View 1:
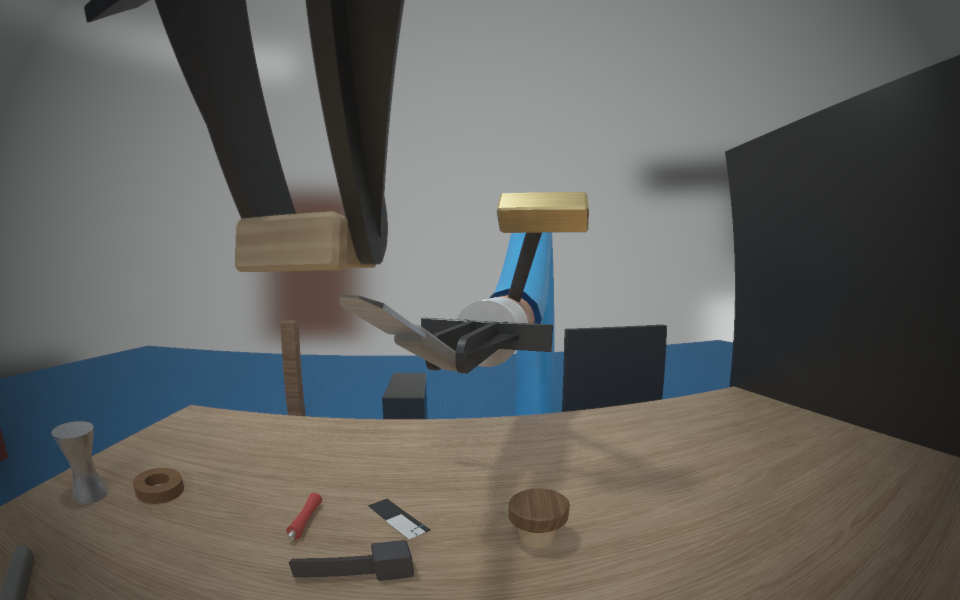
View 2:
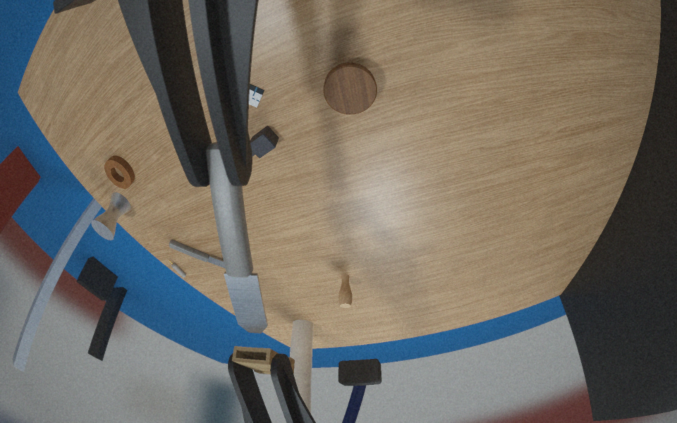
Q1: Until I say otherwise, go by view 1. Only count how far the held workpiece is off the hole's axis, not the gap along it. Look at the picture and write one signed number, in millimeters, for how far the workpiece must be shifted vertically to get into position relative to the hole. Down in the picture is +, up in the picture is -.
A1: -14.8 mm
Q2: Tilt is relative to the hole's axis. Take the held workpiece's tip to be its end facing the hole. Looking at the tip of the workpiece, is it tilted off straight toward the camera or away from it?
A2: Away
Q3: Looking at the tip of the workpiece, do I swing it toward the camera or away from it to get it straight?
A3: Toward
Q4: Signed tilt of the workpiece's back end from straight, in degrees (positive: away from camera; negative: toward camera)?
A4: -15.8°
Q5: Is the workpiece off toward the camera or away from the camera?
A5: toward the camera
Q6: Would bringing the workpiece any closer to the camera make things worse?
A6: Yes
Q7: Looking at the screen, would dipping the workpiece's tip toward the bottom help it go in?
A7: Yes
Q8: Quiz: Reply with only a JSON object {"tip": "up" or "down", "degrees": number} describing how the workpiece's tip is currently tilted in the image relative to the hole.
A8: {"tip": "up", "degrees": 22.5}
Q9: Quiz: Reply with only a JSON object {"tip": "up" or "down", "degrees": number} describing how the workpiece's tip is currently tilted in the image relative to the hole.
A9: {"tip": "up", "degrees": 22.5}
